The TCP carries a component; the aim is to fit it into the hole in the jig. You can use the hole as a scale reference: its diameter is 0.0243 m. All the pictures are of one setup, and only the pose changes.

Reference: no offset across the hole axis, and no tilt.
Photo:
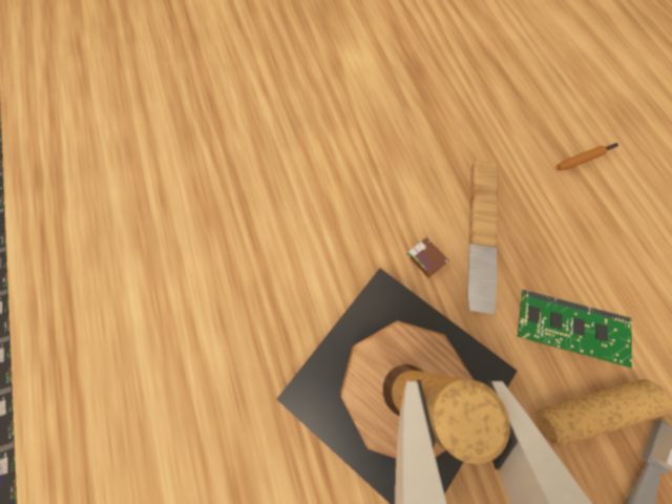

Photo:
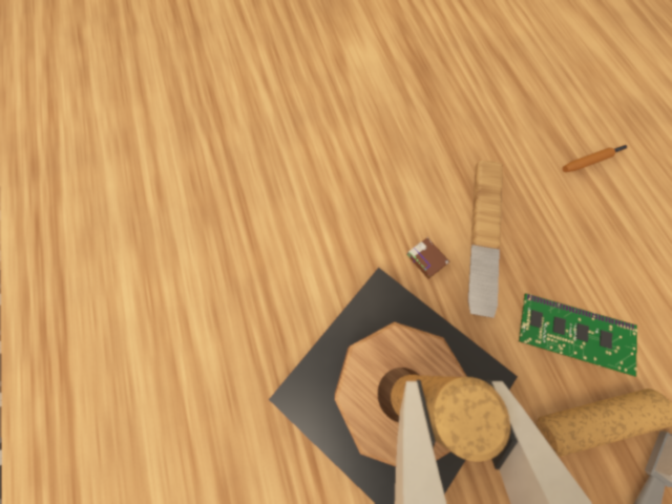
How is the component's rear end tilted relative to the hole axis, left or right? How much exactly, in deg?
1° right
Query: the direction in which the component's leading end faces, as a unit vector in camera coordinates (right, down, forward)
[-0.01, 0.35, 0.94]

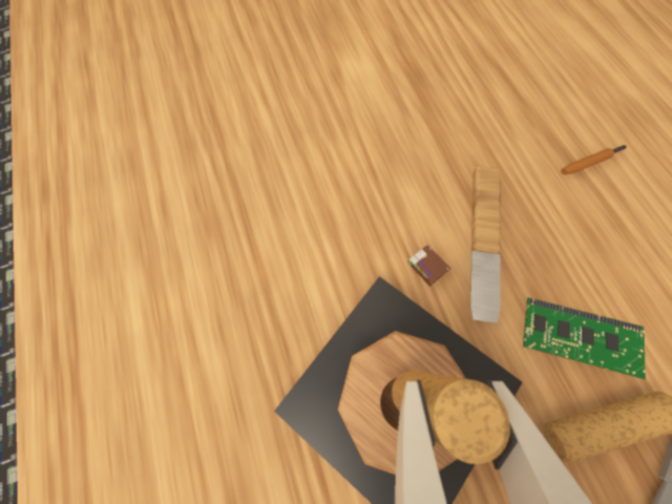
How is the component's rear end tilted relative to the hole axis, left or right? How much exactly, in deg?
2° right
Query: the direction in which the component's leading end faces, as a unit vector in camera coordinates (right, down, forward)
[0.00, 0.31, 0.95]

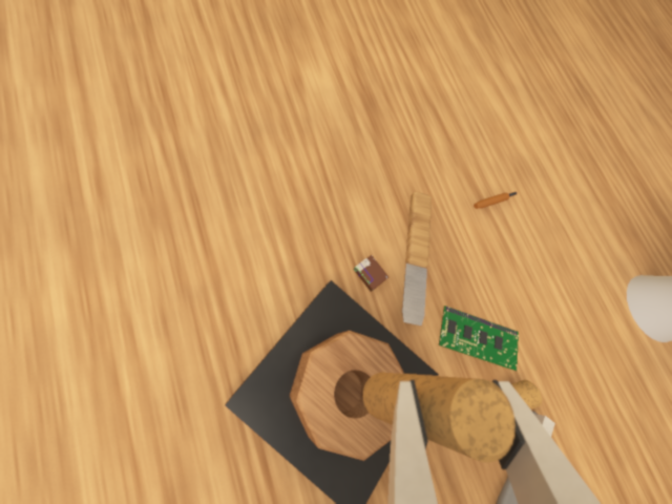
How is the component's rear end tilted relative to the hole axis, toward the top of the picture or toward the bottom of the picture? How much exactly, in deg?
0°
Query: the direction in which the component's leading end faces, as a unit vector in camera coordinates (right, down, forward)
[-0.26, 0.31, 0.91]

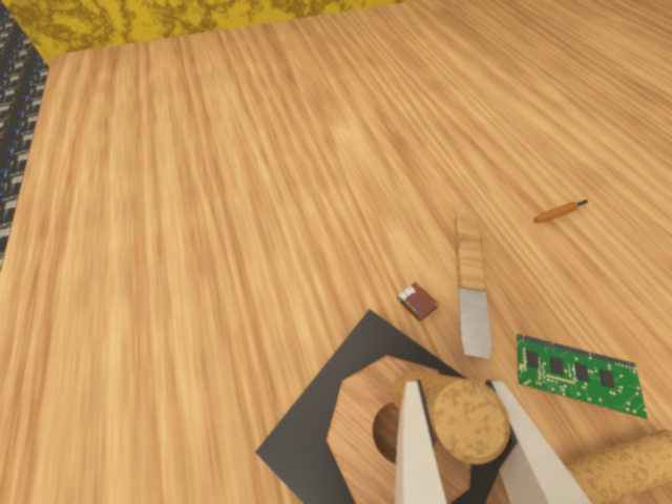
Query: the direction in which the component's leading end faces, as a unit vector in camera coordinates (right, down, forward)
[0.00, 0.31, 0.95]
